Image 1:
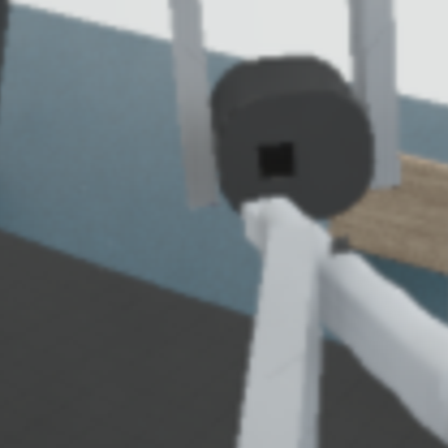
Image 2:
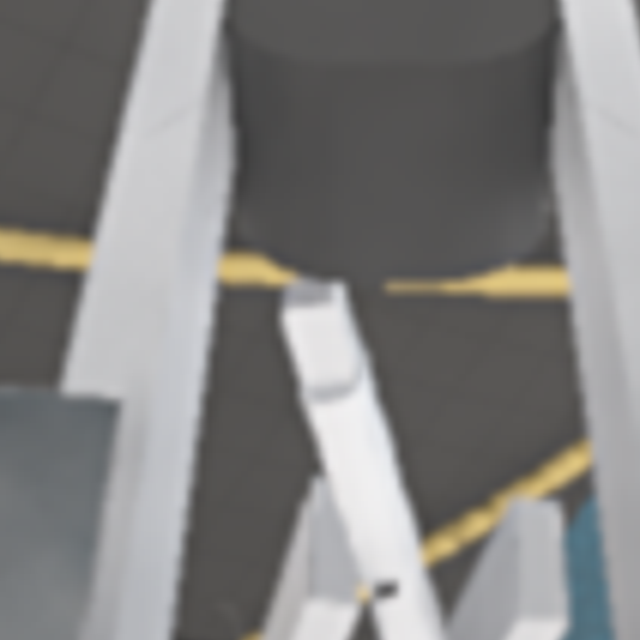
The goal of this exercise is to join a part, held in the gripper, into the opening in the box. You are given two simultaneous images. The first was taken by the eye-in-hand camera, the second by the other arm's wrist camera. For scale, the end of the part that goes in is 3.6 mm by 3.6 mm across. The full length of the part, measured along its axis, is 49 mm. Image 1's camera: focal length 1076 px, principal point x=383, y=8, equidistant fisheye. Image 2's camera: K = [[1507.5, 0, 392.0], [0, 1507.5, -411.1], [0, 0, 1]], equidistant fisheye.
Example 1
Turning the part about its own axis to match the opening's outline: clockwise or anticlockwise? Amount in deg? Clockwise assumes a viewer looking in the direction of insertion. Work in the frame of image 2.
Can't tell exactly from this view: probably between 20° clockwise and 15° anticlockwise. I'd look again from closer, or from another side.
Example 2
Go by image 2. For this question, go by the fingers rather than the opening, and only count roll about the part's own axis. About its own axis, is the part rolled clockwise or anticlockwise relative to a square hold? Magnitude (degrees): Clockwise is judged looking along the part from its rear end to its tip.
Can't tell exactly from this view: somewhere between 19° clockwise and 17° anticlockwise. A closer look or another angle would help.
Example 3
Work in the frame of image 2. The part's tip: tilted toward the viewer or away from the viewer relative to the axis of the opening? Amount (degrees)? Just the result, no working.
away, 8°
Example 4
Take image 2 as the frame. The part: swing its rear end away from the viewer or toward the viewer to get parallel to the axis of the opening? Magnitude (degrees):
away, 8°
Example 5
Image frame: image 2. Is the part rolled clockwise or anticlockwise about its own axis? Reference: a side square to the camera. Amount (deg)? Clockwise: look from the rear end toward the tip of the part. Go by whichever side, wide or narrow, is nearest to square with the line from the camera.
Can't tell exactly from this view: somewhere between 3° anticlockwise and 41° anticlockwise. I'd look again from closer, or from another side.
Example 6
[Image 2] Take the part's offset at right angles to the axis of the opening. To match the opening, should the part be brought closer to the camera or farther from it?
Closer
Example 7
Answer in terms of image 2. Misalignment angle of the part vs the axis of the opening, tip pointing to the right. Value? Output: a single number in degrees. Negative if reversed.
-11
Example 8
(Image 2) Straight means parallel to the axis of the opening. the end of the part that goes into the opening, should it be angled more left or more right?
right
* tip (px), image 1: x=260, y=216
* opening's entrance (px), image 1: x=276, y=161
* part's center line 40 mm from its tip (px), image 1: x=411, y=354
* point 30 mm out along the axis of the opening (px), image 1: x=313, y=277
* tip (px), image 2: x=309, y=292
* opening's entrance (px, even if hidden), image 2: x=354, y=199
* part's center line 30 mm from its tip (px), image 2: x=398, y=584
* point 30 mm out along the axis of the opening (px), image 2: x=360, y=499
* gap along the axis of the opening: 10.3 mm
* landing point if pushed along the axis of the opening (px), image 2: x=305, y=175
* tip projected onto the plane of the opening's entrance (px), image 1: x=251, y=181
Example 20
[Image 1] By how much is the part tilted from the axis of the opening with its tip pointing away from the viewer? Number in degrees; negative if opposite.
5
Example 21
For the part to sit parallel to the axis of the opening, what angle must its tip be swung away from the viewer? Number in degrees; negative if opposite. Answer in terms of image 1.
-5
